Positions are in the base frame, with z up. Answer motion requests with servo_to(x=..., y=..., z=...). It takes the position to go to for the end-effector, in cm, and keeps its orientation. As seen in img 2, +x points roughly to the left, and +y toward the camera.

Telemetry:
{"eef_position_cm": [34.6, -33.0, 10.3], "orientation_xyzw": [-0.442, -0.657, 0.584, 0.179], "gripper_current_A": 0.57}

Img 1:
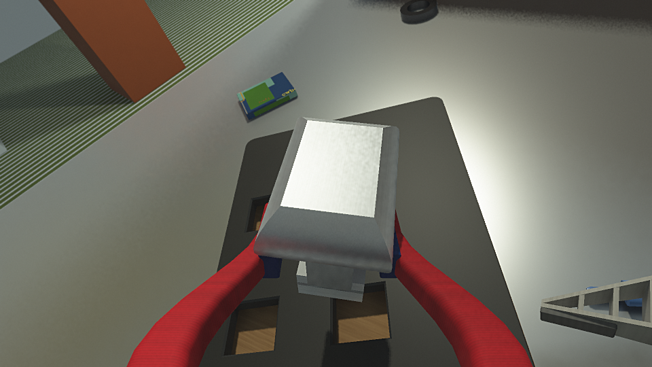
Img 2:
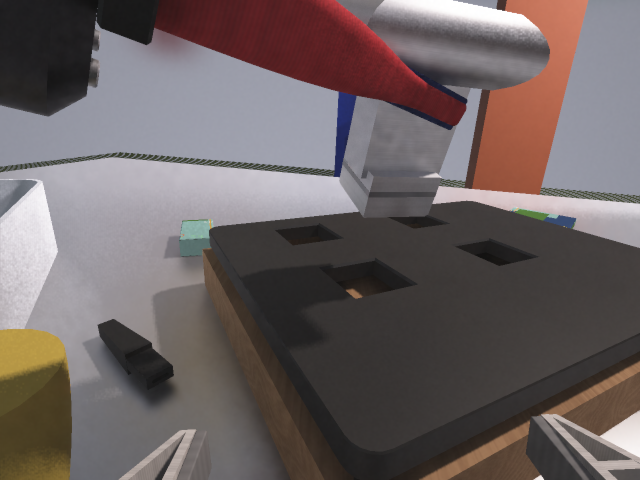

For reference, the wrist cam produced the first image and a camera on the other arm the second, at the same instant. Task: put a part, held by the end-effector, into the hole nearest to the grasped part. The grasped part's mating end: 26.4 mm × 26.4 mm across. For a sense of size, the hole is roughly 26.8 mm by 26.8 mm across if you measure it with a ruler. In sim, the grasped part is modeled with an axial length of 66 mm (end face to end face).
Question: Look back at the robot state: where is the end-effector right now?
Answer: [34.6, -33.0, 10.3]

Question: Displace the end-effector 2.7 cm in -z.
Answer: servo_to(x=34.6, y=-33.0, z=7.6)

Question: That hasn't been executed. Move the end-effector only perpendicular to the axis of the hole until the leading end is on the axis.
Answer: servo_to(x=34.9, y=-32.4, z=10.3)
